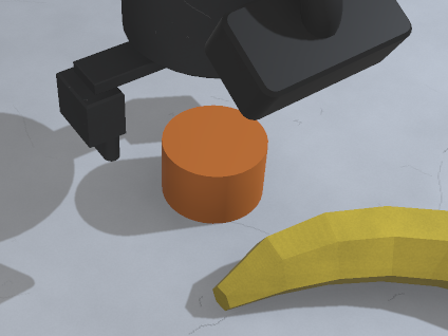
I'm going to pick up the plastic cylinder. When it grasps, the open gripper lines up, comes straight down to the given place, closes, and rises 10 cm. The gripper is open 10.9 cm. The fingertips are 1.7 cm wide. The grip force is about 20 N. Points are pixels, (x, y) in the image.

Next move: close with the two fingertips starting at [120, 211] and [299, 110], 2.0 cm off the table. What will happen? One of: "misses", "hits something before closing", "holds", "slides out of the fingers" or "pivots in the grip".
holds
